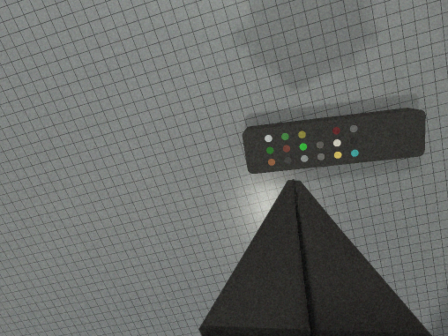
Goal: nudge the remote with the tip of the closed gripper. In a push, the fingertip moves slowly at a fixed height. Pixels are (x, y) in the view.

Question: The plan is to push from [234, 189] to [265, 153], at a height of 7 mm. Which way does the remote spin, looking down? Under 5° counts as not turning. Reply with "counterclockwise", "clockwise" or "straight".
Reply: clockwise
